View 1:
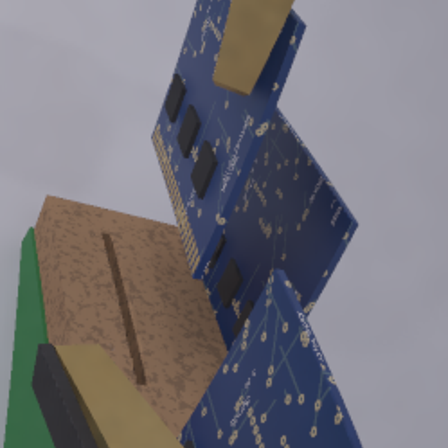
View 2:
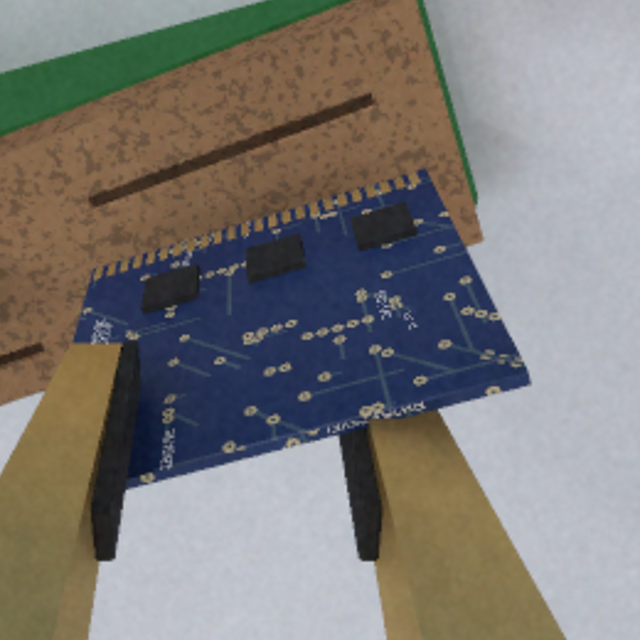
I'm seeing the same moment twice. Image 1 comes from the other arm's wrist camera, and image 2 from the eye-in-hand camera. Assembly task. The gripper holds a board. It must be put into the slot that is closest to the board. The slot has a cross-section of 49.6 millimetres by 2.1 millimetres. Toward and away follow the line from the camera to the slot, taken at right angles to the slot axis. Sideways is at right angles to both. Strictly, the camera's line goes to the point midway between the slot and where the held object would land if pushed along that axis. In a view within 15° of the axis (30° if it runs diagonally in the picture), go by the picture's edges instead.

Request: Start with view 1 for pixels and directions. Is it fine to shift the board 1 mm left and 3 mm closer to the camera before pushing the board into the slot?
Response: No. Tilt the board's back end 3° farther from the camera, pivoting on its leading end. Twist it 2° counterclockwise, as seen from its back end. Then make that move, and guide it straight in.
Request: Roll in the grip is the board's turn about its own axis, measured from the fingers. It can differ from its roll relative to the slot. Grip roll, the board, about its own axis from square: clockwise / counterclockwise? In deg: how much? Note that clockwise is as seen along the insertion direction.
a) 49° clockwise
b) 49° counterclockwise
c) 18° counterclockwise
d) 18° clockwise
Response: c
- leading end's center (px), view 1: (173, 201)
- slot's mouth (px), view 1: (124, 299)
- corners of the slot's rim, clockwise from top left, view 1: (102, 231), (111, 233), (148, 384), (138, 382)
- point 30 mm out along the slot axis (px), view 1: (180, 173)
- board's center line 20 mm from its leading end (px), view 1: (208, 109)
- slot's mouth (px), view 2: (228, 153)
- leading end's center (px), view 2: (256, 224)
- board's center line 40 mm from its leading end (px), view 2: (266, 399)
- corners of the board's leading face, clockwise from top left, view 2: (96, 266), (421, 168), (424, 179), (100, 276)
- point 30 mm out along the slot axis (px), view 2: (238, 242)
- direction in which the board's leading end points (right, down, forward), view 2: [0.01, -0.44, 0.90]
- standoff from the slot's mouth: 23 mm
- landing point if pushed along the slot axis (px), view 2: (246, 159)
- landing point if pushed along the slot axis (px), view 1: (131, 294)
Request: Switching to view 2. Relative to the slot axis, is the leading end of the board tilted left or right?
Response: right
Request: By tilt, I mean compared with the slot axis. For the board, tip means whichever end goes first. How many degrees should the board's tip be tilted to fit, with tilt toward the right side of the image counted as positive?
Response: -2°
